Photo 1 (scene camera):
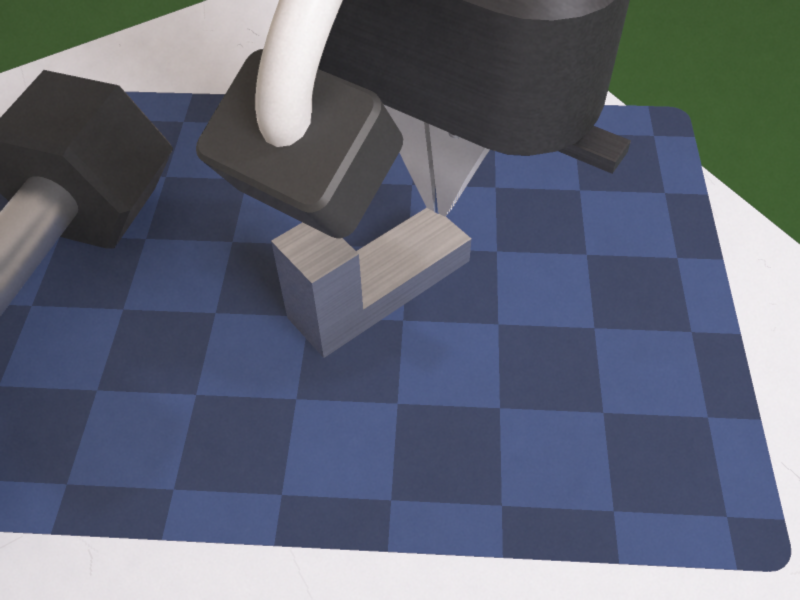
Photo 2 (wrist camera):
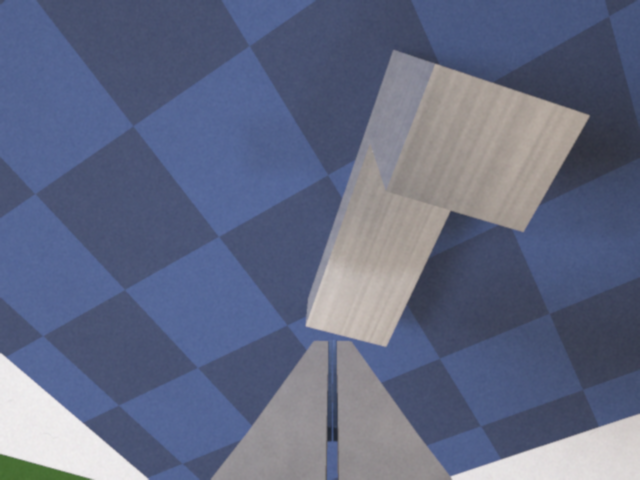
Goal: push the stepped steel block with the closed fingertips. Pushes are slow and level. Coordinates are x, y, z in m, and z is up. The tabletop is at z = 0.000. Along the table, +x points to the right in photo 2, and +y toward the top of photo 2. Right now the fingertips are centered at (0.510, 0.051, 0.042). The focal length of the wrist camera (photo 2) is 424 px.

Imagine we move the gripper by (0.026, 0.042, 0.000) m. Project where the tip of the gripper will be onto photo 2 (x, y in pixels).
(468, 179)

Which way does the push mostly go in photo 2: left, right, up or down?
up

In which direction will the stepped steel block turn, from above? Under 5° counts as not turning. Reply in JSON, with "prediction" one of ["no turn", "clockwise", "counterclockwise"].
{"prediction": "no turn"}

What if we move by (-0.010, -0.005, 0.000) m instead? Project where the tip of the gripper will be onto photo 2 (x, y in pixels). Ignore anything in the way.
(291, 360)

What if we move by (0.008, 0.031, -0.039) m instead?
(360, 173)
